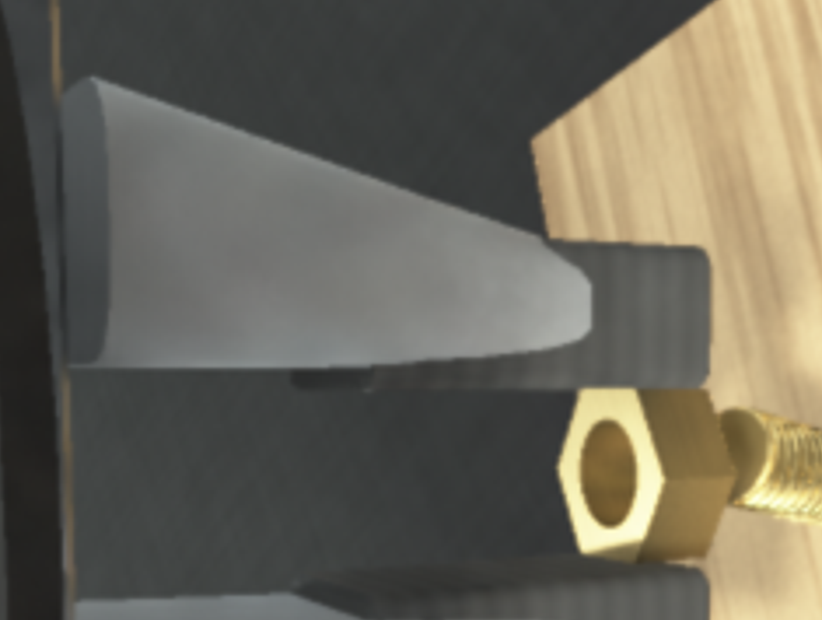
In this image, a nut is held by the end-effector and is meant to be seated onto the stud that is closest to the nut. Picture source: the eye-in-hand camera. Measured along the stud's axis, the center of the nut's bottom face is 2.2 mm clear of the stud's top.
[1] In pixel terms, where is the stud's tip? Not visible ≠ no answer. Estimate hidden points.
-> [730, 454]
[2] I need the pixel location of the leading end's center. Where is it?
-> [681, 470]
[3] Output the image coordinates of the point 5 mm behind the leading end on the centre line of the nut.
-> [627, 473]
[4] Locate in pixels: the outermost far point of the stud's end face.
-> [694, 446]
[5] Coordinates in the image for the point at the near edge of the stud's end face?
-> [768, 463]
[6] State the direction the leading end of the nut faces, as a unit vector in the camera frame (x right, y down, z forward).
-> [0.87, -0.04, 0.50]
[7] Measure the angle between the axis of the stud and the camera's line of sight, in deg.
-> 40 deg
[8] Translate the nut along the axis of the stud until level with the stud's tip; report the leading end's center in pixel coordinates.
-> [699, 475]
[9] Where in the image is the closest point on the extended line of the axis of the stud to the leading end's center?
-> [712, 450]
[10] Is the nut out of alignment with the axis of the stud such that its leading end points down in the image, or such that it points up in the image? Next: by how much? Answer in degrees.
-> Up, 13 deg
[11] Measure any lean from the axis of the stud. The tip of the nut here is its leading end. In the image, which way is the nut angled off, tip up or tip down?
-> Tip up
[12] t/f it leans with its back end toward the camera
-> false
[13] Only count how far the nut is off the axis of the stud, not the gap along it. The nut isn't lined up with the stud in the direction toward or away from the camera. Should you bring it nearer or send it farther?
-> Nearer
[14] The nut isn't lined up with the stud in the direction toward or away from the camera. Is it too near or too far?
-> Too far
